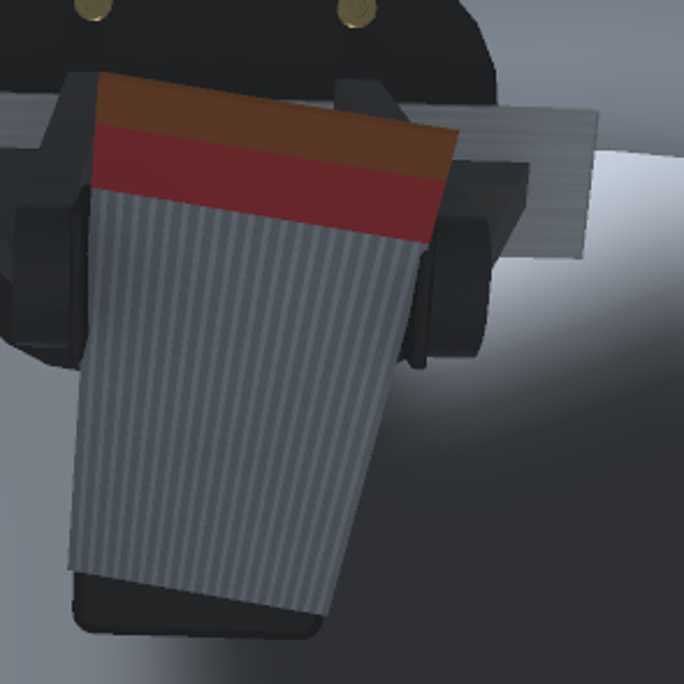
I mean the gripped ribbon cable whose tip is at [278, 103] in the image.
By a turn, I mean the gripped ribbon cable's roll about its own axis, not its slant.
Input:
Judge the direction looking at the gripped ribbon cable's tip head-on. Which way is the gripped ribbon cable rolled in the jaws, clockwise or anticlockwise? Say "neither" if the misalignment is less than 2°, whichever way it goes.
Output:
Clockwise
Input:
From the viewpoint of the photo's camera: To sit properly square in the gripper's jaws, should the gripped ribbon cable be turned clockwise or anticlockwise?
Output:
Anticlockwise
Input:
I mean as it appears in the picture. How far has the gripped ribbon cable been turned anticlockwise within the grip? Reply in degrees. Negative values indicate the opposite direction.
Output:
-7.8
